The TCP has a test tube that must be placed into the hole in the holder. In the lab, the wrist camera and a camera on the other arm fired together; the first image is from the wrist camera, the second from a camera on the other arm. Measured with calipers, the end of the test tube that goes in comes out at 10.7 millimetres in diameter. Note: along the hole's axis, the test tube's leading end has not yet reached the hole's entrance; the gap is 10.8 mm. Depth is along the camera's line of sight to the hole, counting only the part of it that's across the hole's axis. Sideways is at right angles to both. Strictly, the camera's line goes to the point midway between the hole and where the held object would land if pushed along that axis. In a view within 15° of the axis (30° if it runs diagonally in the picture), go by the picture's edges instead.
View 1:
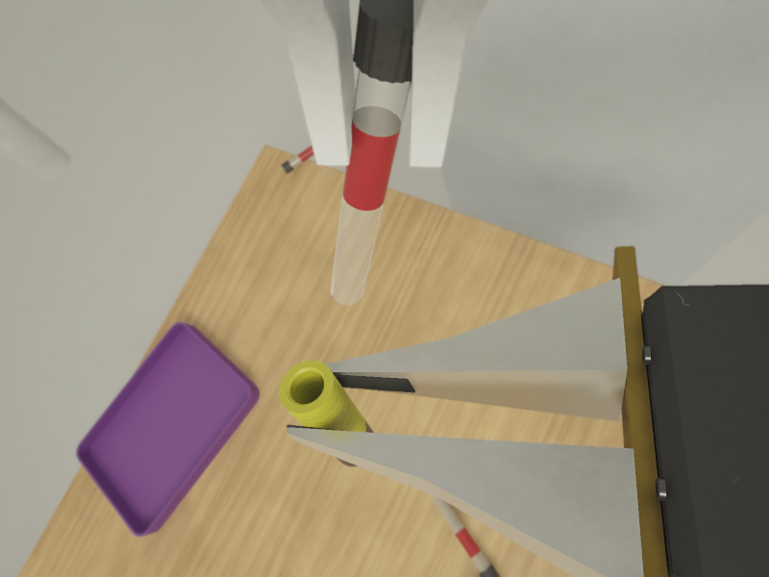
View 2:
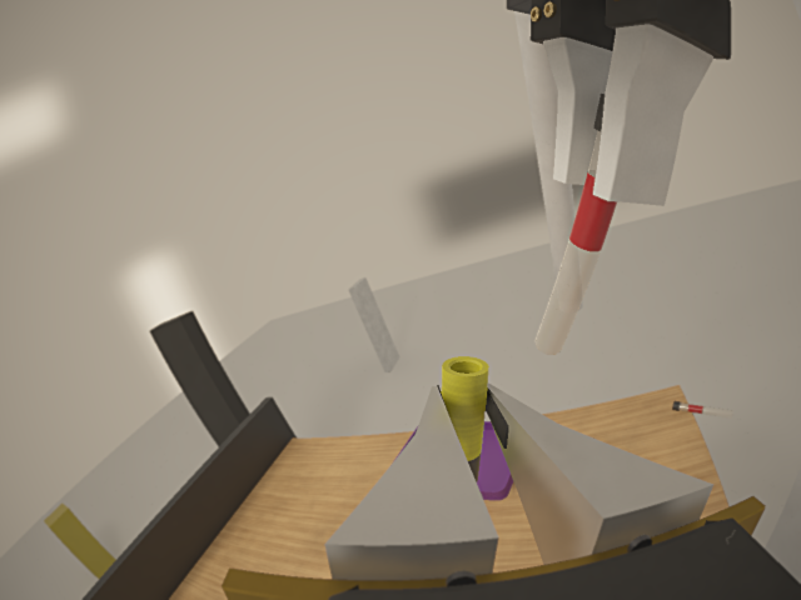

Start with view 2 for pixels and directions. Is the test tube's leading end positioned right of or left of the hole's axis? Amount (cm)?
3.1 cm right
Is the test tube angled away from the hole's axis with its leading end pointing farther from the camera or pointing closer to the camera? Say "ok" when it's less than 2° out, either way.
farther
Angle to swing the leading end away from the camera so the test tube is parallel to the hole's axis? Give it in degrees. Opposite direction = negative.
-20
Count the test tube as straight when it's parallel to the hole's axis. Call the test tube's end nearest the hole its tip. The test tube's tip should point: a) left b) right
b
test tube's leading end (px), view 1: [346, 293]
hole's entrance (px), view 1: [306, 385]
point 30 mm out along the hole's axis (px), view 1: [266, 338]
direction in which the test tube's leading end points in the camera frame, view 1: [-0.17, 0.57, 0.80]
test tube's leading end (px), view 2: [548, 345]
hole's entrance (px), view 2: [465, 365]
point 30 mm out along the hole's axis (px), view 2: [468, 290]
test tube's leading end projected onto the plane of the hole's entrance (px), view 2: [544, 372]
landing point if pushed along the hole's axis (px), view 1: [355, 311]
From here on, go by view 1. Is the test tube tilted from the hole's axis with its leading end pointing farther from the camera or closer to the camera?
farther
